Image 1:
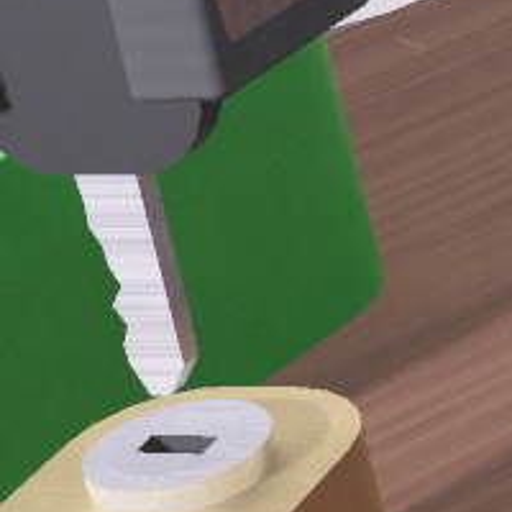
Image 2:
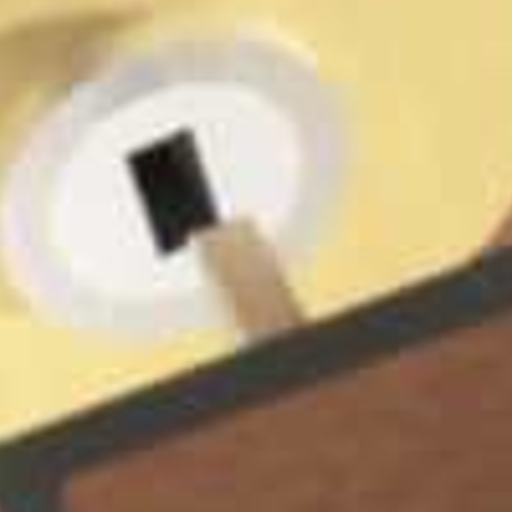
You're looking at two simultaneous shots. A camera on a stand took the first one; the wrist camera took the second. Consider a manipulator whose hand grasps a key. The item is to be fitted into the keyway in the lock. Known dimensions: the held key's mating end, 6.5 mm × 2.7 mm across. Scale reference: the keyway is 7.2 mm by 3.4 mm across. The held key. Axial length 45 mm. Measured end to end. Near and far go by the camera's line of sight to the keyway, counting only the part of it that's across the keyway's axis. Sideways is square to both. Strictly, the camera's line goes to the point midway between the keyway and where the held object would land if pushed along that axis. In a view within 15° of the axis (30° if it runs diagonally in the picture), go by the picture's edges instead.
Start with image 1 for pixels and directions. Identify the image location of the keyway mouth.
x=177, y=444

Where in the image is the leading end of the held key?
x=168, y=388

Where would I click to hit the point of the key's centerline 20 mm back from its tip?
x=115, y=182

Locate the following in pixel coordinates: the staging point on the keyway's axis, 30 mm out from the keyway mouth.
x=88, y=143

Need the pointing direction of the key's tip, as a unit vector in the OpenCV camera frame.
[0.13, 0.89, 0.43]

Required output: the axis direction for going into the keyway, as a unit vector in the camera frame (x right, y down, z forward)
[0.15, 0.87, 0.47]

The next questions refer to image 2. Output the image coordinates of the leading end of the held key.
x=219, y=241

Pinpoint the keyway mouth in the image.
x=174, y=193

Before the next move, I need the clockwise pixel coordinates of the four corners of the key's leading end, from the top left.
x=186, y=237, x=243, y=215, x=252, y=245, x=196, y=267

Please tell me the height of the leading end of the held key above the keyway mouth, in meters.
0.0060 m

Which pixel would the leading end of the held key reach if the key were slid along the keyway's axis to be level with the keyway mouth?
x=176, y=174

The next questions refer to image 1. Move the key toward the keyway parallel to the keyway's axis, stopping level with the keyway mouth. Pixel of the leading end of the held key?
x=185, y=446

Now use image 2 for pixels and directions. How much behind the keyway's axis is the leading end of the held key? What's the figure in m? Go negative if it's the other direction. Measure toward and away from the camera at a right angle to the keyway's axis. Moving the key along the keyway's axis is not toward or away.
-0.0010

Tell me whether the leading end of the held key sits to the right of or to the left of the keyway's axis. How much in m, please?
right, 0.0006 m

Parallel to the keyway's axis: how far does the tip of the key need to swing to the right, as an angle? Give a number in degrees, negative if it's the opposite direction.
-3

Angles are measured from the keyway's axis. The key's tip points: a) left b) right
b
